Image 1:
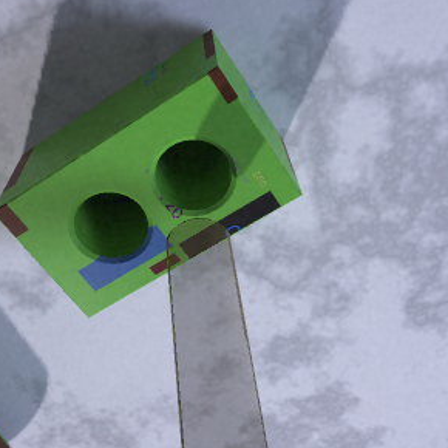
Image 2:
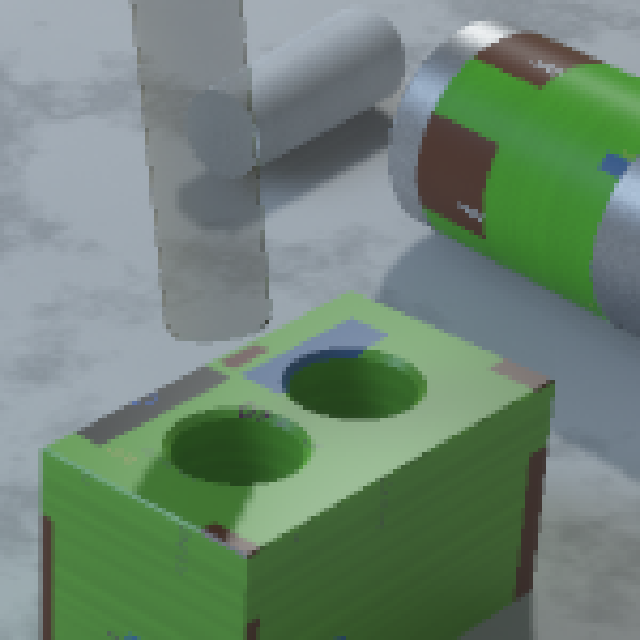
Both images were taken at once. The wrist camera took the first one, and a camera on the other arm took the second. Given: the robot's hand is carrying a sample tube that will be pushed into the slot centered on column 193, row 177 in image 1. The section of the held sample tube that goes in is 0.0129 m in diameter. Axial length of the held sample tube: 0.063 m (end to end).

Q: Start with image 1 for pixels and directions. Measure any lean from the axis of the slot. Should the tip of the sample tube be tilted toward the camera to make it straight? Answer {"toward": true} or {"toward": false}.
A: {"toward": false}
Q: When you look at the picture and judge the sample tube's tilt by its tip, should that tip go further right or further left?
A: The tip should go further right.
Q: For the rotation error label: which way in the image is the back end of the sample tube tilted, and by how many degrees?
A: Right, 4°
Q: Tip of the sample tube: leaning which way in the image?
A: Left
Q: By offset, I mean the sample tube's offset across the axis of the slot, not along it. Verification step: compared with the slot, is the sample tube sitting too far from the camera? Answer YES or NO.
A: YES
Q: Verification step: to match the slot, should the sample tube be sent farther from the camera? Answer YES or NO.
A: NO
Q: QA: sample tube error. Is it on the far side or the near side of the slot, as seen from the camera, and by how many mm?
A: Far side, 8.1 mm
